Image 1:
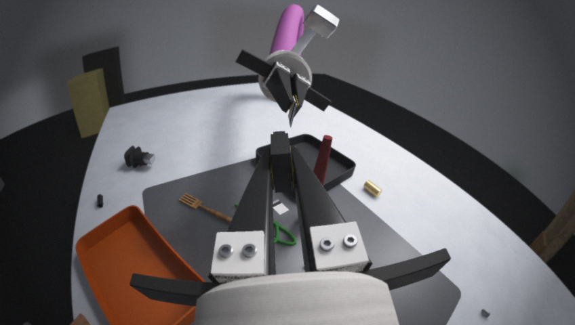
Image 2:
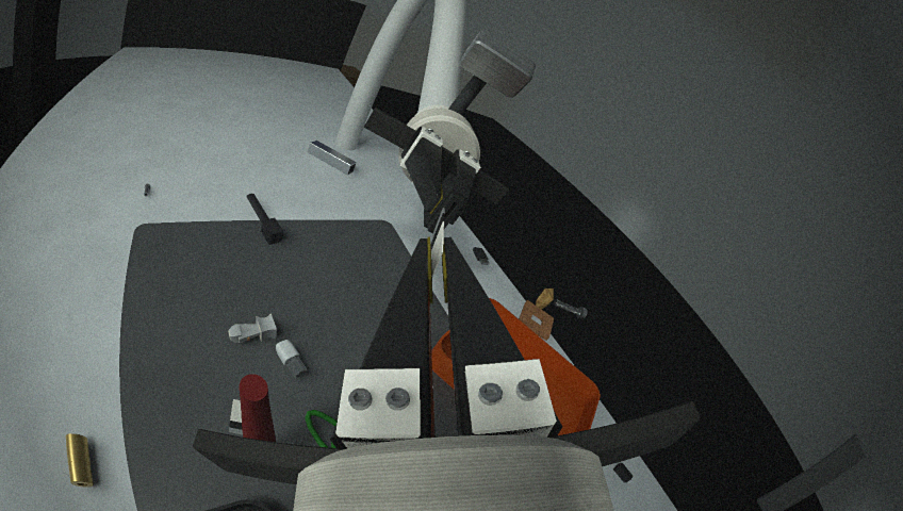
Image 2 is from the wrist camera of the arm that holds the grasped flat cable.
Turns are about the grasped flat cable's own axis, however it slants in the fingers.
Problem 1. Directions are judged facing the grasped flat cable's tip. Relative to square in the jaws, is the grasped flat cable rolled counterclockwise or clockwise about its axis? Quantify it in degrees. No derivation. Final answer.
Counterclockwise, 18.6 degrees

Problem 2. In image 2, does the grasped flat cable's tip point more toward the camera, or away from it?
Away

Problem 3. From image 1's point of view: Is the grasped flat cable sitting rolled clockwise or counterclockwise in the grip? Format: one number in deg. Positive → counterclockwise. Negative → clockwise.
18.6

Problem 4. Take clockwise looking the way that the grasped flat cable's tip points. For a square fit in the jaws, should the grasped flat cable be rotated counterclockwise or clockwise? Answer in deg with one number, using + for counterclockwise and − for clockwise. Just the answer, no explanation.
18.6

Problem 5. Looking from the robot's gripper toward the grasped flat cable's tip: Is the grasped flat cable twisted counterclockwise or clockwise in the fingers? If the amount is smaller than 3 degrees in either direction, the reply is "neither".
Clockwise

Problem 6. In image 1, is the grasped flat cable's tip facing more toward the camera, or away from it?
Toward
